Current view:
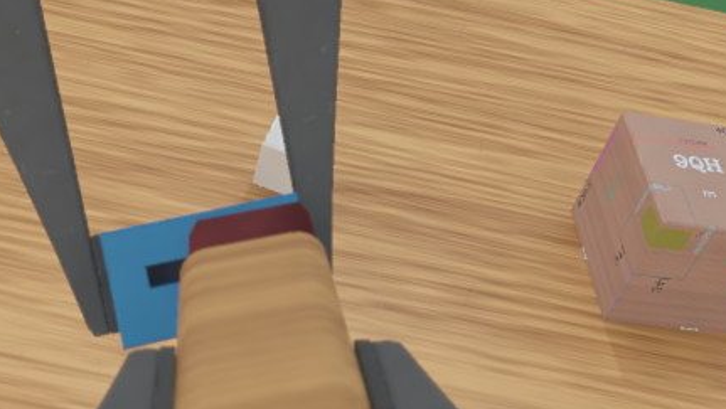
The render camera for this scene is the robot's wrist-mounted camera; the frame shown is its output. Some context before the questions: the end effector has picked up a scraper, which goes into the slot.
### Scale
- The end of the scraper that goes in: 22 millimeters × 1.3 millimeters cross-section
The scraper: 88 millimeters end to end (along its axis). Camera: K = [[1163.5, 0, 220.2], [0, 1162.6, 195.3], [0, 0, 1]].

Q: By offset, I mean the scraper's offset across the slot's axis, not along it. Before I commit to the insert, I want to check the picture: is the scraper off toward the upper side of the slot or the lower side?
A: It's off toward the upper side in the picture.
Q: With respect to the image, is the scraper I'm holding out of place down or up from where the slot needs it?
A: up
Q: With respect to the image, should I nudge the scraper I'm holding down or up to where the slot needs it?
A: down
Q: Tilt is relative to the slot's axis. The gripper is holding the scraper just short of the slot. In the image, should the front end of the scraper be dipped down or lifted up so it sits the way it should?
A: down
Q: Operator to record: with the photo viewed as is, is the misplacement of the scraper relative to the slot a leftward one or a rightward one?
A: Rightward
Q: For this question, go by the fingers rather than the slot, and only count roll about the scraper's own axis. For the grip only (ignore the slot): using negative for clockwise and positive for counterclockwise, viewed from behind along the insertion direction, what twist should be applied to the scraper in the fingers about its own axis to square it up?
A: -9°
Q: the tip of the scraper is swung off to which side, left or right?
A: right
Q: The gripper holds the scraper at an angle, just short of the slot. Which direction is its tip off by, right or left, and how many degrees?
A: Right, 3 degrees
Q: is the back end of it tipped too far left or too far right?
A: left
